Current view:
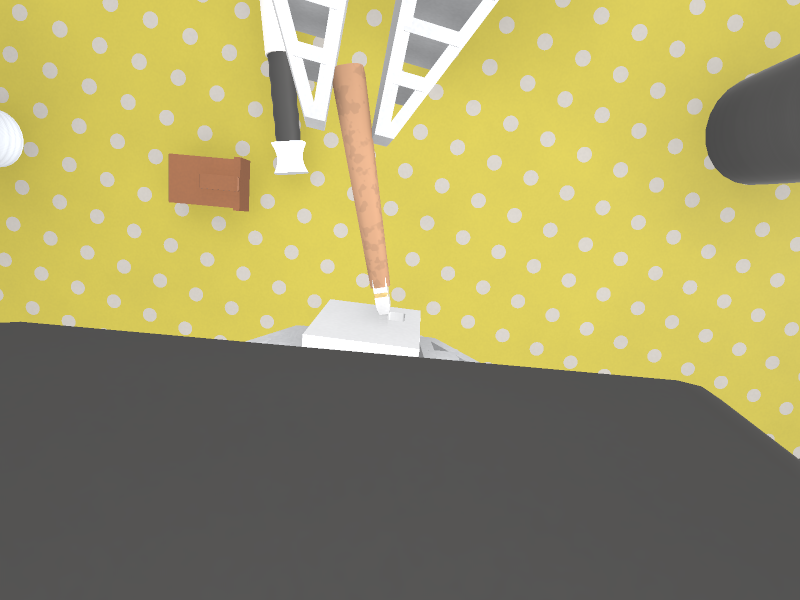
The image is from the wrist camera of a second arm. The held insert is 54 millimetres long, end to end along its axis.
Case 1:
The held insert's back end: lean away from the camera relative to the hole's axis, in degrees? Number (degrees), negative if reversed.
8
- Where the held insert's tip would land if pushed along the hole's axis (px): [384, 315]
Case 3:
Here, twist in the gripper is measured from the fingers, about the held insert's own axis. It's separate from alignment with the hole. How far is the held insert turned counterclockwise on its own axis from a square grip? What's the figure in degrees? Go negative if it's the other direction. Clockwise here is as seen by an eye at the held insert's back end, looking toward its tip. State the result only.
-12
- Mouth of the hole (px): [396, 316]
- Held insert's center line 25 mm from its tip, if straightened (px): [396, 205]
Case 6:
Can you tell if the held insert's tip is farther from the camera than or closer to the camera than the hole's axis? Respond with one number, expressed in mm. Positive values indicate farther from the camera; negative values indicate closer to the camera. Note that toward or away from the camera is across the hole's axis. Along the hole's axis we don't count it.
-0.4
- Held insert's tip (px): [384, 313]
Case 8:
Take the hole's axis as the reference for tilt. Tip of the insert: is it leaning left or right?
Right.
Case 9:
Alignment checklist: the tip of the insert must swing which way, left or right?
left
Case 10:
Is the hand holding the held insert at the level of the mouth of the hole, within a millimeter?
Yes
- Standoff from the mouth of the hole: 0.7 mm
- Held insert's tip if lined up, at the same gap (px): [396, 313]
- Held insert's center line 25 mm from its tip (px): [368, 205]
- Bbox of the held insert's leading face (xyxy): [379, 311, 389, 315]
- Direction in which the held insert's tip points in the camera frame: [0.14, 0.98, 0.12]
